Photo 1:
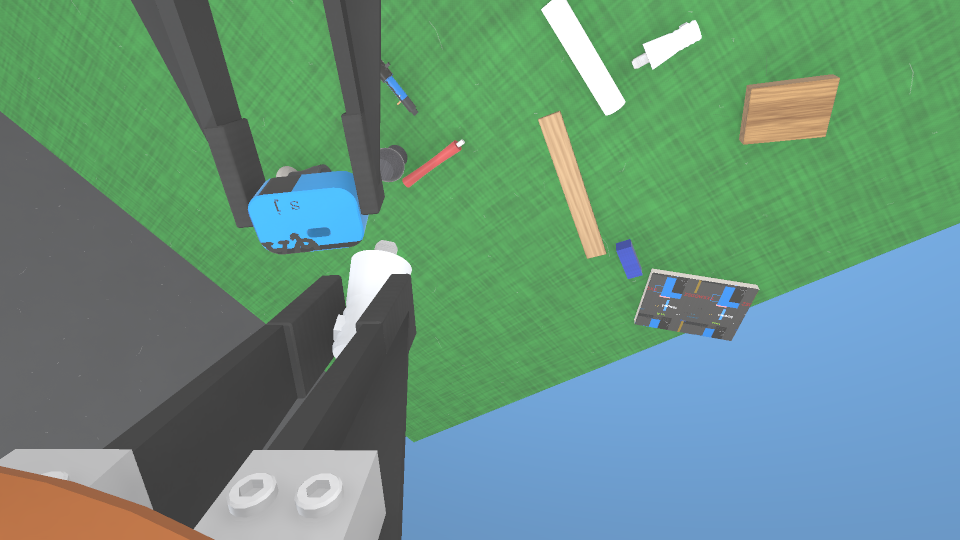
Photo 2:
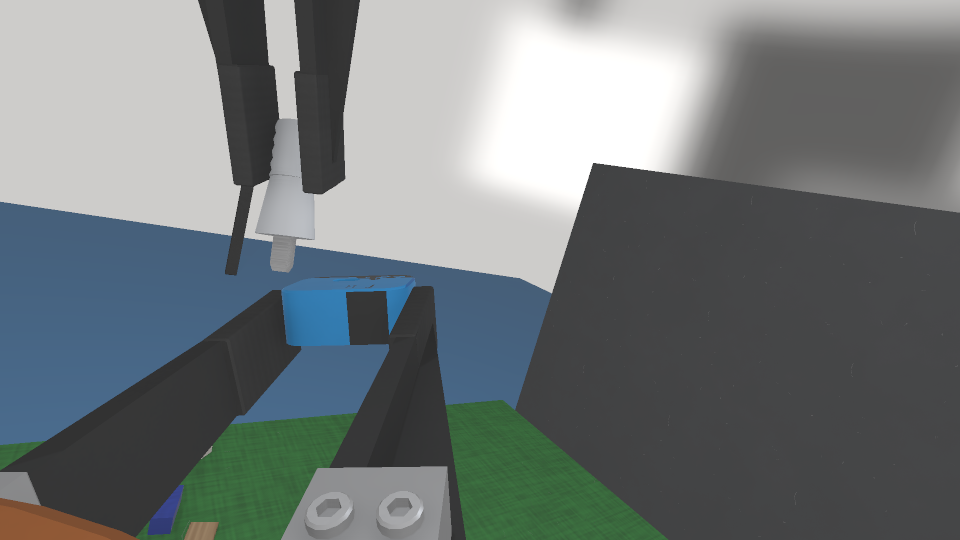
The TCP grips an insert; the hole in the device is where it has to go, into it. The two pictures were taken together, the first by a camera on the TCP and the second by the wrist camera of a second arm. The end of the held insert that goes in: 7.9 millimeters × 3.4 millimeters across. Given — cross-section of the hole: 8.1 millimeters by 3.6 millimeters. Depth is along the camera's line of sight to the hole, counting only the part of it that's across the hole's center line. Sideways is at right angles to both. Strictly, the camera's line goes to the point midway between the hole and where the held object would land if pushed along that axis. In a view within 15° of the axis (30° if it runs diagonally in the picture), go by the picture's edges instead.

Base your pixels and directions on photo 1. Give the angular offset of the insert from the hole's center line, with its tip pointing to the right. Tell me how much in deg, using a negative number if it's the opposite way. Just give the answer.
3

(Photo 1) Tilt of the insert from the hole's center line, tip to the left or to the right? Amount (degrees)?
right, 3°

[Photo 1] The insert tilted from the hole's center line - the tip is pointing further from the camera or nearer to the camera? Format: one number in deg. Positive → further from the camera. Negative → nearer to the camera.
-13

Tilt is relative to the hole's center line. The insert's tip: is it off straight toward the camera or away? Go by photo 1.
Toward, by 13°.

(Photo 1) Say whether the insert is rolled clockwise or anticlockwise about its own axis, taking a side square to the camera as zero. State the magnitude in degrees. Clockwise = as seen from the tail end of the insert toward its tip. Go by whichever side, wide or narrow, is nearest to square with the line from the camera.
anticlockwise, 7°

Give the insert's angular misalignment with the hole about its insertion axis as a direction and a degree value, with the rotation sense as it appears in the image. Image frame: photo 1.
clockwise 16 deg

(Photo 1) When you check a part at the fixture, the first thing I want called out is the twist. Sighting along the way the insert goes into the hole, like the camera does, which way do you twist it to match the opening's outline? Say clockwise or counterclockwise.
counterclockwise

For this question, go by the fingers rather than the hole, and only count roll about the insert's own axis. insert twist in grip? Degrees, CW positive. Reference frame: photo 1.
+16°
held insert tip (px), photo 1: (387, 243)
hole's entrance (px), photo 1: (318, 232)
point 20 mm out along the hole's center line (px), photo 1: (306, 263)
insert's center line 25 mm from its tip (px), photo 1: (374, 294)
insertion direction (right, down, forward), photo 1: [-0.10, -0.56, 0.82]
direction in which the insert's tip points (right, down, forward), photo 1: [0.03, -0.70, 0.71]
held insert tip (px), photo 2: (280, 271)
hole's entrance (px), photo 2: (346, 279)
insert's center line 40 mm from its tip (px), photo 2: (295, 151)
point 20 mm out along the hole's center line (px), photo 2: (341, 215)
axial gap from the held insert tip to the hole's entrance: 2.4 mm
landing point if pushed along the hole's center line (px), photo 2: (281, 278)
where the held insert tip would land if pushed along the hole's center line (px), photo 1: (388, 240)
